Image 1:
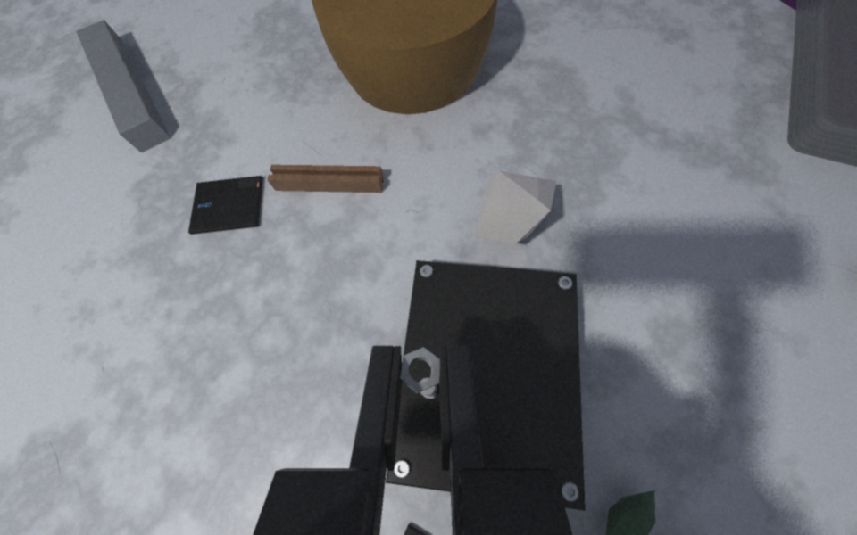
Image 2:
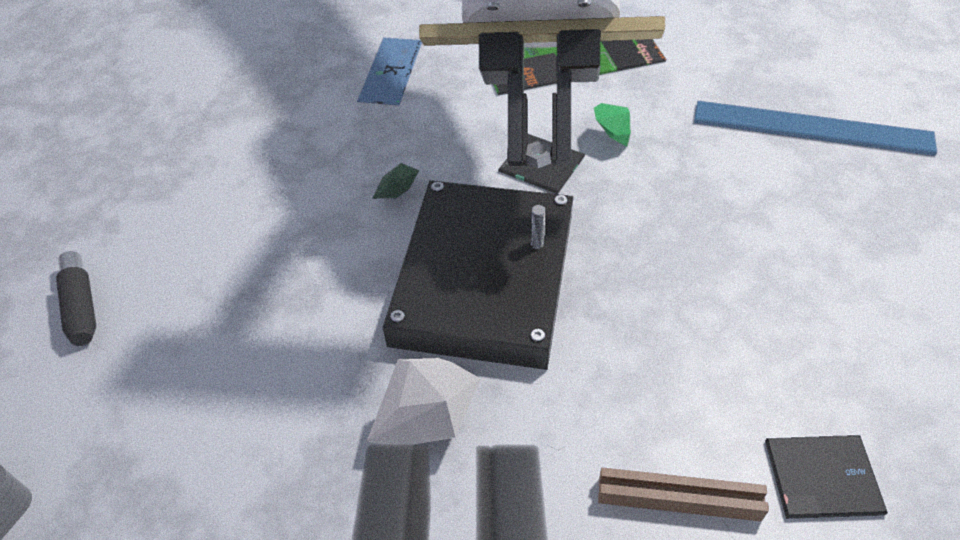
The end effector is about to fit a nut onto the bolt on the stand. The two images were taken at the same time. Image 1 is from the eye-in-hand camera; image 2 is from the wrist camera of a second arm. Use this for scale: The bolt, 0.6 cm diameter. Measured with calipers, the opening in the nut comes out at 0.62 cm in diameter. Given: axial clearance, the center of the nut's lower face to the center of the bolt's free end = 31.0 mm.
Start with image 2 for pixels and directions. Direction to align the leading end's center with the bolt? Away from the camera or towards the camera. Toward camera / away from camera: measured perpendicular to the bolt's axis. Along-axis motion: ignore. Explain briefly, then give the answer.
Leading end at (540, 158), bolt at (538, 209)
Gap along the axis ≈ 31.0 mm
Pushed straight on, it lands at (538, 212)
Its miss has a component of 2.3 px towards the camera
Scale that way ≈ 1.7 px/mm
Offset = 2.3 / 1.7 = 1.4 mm
=> away

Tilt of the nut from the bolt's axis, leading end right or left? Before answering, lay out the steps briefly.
Leading end at (540, 158)
10 mm back along its center line: (537, 140)
If it were straight, that would be at (541, 140)
The difference has a component of 3.8 px left
At about 2.57 px/mm, that's 3.8 / 2.57 = 1.5 mm
Its top leans asin(1.5 / 10) = 9° that way, so its leading end points right
=> right
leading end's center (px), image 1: (419, 371)
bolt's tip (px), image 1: (426, 386)
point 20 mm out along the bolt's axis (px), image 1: (422, 381)
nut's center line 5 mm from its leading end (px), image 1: (420, 369)
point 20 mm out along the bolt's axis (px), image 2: (539, 176)
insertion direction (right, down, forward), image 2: [0.04, 0.62, 0.78]
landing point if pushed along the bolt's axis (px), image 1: (426, 382)
